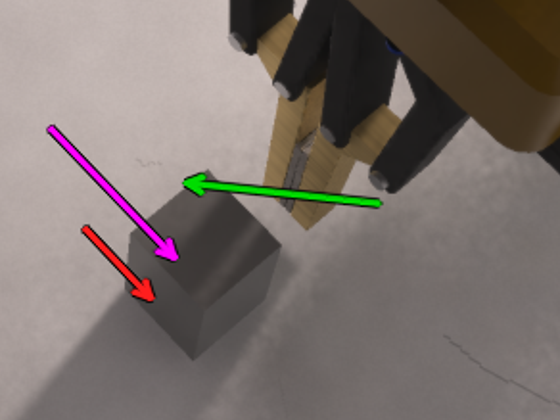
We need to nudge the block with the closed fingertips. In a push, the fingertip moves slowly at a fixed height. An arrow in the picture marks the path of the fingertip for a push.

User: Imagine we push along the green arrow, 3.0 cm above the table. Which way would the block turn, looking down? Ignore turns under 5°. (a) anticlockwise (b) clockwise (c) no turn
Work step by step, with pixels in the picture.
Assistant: The push goes from [378, 203] to [186, 182].
In the picture, it goes mostly left.
The center of mass is at [200, 267]. Projected to the push's height, it's at [203, 251].
The push's line passes above the center of mass.
Pushing left, above the center of mass, turns it counterclockwise.
Answer: a
